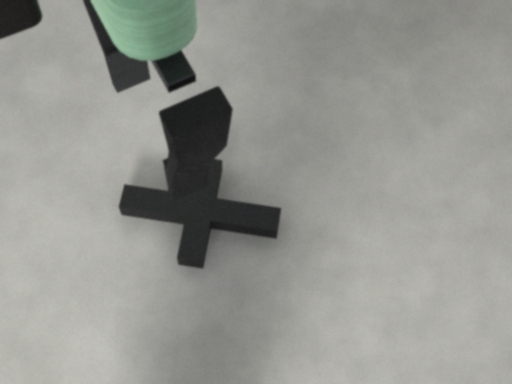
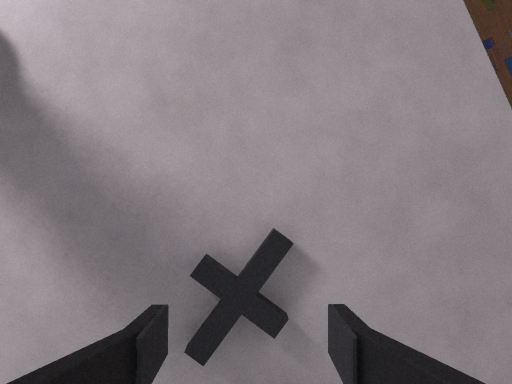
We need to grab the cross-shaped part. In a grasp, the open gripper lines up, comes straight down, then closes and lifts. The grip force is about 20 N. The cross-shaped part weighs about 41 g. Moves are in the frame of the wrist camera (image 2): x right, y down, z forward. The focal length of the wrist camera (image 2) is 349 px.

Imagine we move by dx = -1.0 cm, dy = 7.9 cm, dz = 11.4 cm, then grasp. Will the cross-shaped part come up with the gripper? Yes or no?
No

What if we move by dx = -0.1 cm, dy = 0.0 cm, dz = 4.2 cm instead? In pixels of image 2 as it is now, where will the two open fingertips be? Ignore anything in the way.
(185, 299) and (310, 298)

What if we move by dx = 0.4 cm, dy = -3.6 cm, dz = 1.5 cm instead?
(185, 240) and (330, 240)

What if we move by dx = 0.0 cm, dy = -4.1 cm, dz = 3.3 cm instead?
(184, 227) and (314, 227)

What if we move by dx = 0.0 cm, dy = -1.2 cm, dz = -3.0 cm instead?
(146, 327) and (344, 326)
